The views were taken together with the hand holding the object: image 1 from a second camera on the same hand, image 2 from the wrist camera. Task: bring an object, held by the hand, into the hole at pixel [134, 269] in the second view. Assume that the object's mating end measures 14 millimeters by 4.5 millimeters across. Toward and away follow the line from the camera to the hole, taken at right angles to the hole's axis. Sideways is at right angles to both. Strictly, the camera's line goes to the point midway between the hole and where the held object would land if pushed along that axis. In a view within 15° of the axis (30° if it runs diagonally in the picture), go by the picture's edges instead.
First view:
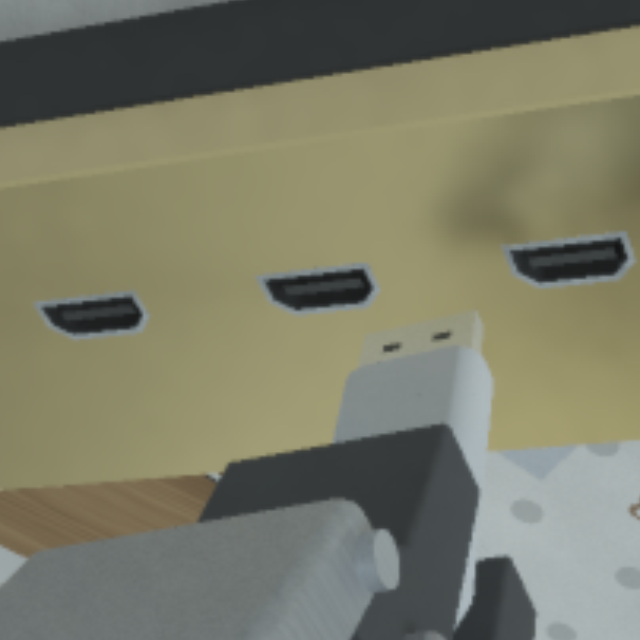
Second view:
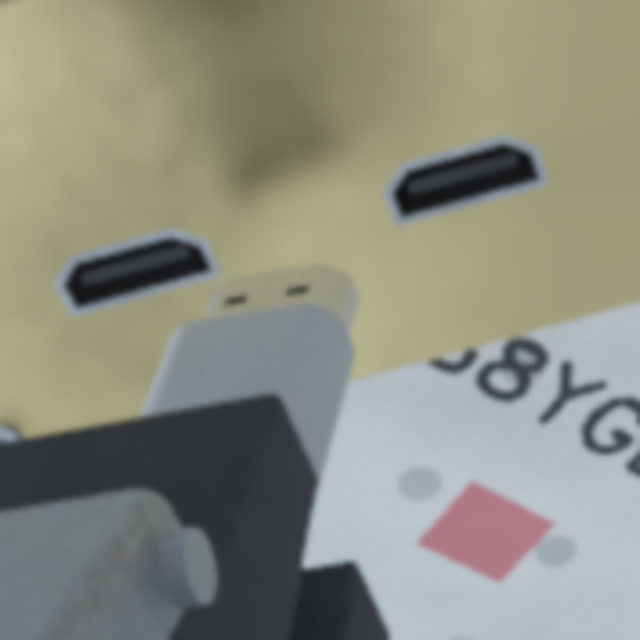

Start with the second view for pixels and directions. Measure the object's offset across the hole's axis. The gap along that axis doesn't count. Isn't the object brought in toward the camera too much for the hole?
Yes
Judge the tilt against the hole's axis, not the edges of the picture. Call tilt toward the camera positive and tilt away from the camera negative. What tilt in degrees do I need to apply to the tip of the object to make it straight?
-4°
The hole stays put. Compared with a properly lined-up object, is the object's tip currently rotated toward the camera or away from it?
The tip is rotated 4° toward the camera.
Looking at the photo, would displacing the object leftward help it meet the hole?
Yes
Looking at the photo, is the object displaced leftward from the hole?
No
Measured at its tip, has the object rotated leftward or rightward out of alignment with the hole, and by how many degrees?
Rightward, 11°
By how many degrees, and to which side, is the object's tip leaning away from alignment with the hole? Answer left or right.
11 degrees, right
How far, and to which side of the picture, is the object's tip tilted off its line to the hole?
11° to the right
